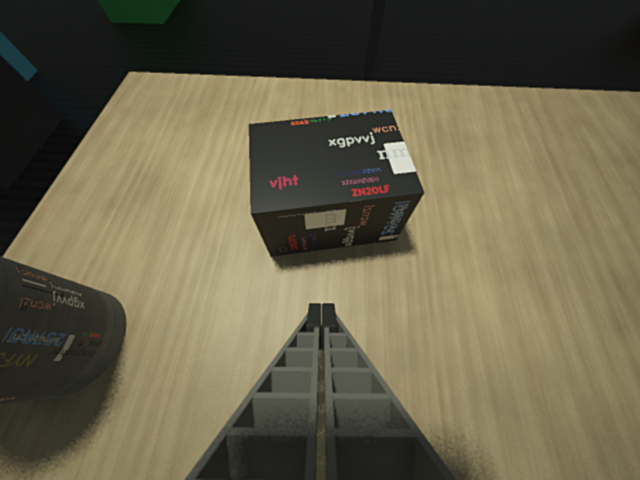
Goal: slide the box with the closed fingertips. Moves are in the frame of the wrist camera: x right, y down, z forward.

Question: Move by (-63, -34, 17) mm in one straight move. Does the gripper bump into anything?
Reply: No
